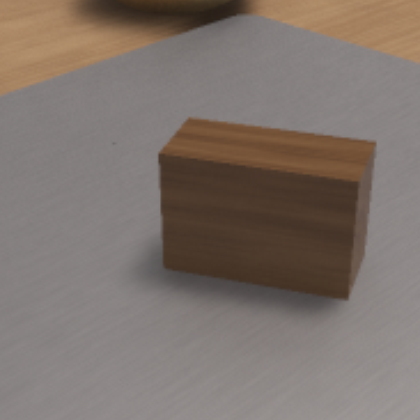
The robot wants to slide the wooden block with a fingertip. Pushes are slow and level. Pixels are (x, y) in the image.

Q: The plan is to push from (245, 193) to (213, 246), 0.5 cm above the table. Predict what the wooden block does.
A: It slides, and turns counterclockwise by about 30° (seen from above).
